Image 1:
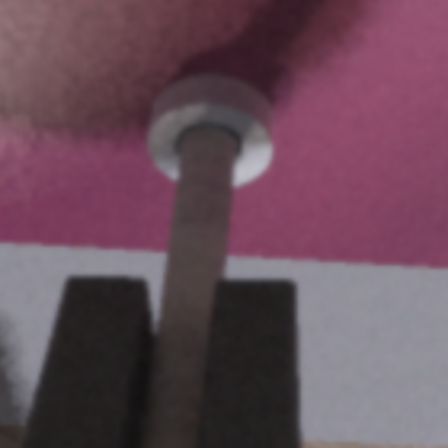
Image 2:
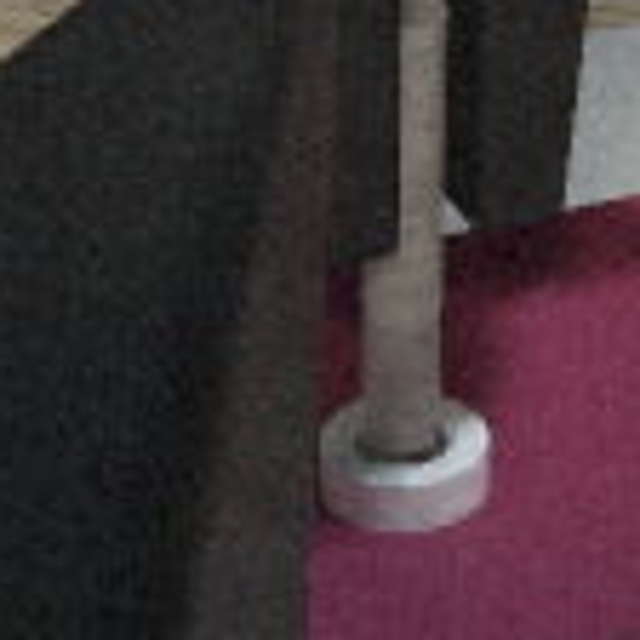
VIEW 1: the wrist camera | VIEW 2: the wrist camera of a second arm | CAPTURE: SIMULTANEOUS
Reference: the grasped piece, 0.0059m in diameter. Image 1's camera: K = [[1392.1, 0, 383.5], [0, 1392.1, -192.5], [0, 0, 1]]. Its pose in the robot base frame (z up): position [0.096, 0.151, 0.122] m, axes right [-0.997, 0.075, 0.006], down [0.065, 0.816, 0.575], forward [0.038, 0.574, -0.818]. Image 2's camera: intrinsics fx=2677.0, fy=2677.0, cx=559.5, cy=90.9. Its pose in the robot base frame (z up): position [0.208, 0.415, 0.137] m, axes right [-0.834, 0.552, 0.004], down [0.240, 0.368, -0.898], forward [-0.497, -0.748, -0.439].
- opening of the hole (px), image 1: x=209, y=147
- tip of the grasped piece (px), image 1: x=209, y=146
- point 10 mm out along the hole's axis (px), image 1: x=200, y=225
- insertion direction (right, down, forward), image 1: [-0.01, -0.57, 0.82]
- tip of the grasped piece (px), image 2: x=400, y=429
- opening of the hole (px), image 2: x=403, y=438
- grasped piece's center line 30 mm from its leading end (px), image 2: x=405, y=96
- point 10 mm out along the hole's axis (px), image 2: x=400, y=327
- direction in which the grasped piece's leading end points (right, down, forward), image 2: [-0.04, 0.86, 0.51]
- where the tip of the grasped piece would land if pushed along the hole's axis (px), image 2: x=400, y=434
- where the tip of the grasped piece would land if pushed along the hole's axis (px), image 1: x=209, y=143

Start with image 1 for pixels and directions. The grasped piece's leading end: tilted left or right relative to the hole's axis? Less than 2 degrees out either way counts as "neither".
neither

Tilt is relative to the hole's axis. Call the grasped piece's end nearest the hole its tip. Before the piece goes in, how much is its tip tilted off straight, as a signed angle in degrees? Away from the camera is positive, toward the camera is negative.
-5°

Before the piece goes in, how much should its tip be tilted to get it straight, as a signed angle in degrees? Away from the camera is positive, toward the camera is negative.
+5°

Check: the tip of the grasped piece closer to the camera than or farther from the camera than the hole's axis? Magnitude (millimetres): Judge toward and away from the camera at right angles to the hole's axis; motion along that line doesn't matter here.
closer, 1 mm

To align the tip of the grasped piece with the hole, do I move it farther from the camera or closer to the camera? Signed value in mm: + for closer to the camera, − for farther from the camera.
-1

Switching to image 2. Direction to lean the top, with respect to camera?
Away from the camera.

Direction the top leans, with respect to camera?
Toward the camera.
